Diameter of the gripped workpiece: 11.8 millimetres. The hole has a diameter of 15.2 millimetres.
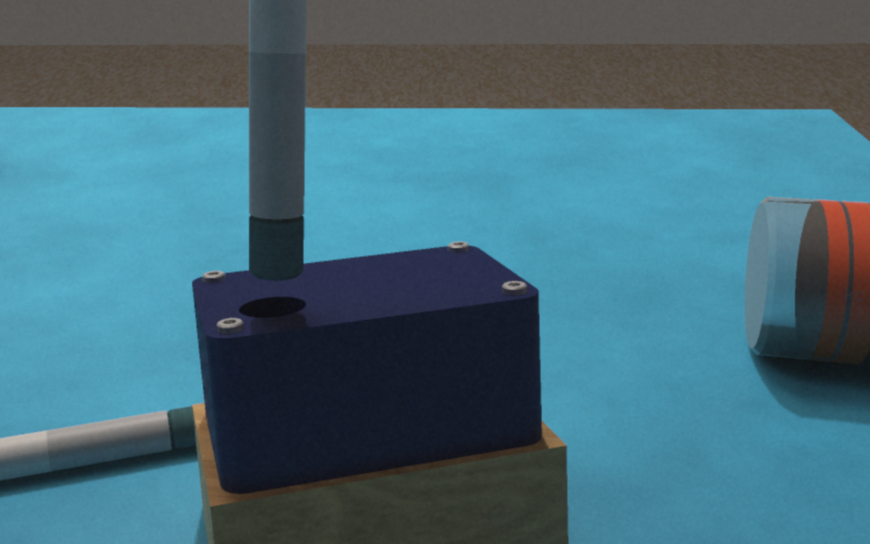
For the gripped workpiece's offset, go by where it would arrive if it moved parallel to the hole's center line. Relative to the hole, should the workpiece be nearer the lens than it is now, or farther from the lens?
Farther
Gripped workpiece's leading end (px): x=276, y=274
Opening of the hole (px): x=272, y=306
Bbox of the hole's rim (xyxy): [238, 296, 306, 317]
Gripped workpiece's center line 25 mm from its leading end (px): x=277, y=161
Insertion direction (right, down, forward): [0.06, 0.97, 0.23]
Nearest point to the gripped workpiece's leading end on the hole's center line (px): x=269, y=268
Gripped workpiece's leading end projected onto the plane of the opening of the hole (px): x=279, y=314
